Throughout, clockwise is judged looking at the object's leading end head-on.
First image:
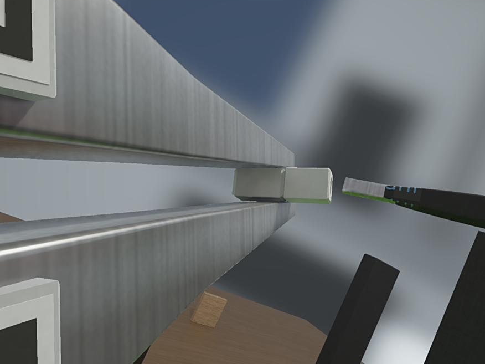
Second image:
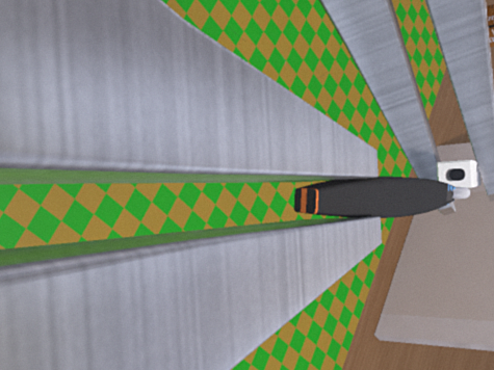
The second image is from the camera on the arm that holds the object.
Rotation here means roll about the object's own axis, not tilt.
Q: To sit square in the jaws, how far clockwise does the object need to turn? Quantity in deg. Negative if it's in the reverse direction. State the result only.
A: 7
